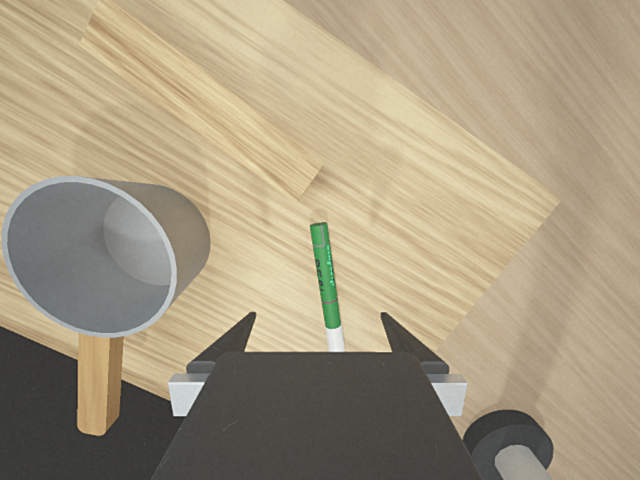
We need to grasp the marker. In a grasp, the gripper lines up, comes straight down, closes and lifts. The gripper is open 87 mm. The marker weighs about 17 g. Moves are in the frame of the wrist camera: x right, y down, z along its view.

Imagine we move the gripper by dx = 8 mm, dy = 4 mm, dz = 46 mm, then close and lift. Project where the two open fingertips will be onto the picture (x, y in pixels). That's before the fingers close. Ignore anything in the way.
[278, 303] and [376, 303]

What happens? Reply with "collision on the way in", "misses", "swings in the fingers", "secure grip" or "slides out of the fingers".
misses

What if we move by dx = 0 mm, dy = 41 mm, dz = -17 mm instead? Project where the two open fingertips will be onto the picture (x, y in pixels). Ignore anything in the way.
[249, 387] and [386, 387]

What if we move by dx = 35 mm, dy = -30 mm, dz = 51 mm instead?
[309, 264] and [405, 264]

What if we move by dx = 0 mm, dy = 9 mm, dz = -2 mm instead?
[255, 327] and [381, 328]

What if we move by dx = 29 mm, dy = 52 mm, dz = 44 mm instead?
[302, 359] and [401, 359]

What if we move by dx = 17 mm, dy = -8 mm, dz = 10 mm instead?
[282, 299] and [399, 299]

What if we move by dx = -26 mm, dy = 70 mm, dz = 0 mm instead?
[219, 414] and [343, 414]

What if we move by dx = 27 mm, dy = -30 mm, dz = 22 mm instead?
[298, 268] and [408, 268]

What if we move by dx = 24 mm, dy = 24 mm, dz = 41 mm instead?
[296, 327] and [396, 328]
